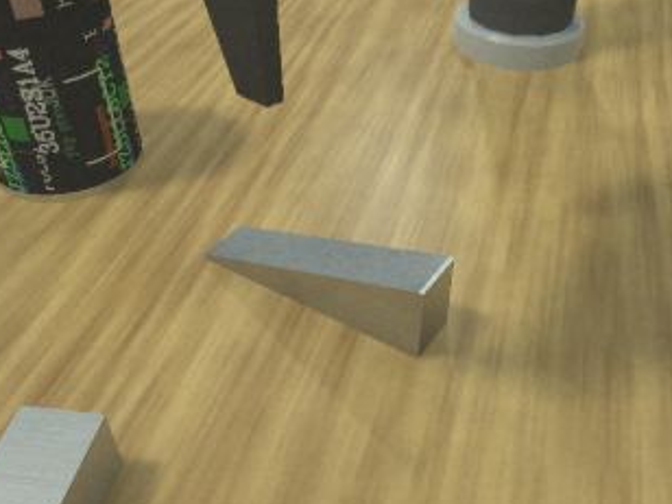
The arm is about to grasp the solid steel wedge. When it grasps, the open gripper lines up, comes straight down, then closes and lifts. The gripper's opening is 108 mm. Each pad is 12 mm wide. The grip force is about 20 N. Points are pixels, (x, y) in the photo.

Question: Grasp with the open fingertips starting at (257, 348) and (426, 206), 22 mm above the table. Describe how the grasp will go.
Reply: It's held firmly, and lifts cleanly.
